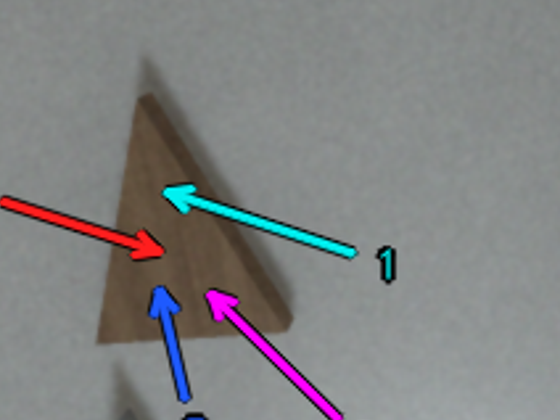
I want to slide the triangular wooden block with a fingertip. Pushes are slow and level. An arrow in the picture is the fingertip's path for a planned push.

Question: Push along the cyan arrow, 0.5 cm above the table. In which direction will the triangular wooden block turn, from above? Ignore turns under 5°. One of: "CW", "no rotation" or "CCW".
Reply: CCW
